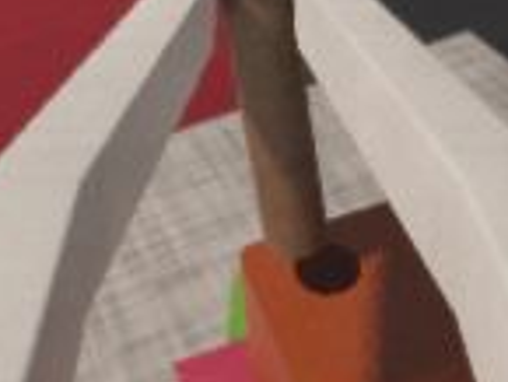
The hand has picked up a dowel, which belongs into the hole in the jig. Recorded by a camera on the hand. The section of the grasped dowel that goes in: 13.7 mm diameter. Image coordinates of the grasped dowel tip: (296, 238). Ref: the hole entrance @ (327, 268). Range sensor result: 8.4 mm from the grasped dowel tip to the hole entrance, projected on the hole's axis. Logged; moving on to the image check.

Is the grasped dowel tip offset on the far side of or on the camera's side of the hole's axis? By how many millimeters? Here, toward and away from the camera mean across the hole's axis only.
camera's side, 0.4 mm

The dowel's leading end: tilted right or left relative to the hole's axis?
right

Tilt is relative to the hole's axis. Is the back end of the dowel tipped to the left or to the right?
left

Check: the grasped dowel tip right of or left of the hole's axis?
left

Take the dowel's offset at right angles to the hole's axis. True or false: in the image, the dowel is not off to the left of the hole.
False

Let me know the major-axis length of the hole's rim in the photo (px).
67 px

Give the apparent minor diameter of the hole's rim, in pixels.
52 px

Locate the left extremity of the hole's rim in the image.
(294, 270)

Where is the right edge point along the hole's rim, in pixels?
(361, 266)

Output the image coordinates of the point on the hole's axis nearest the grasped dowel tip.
(325, 235)

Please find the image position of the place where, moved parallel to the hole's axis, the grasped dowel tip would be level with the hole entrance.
(299, 271)
